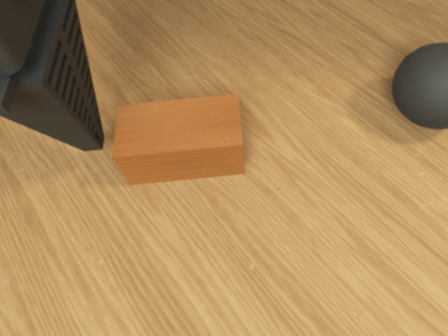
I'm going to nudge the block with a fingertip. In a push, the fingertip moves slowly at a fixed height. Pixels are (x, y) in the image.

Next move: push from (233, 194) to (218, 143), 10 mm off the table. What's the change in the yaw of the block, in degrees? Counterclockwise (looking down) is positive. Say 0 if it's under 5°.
34
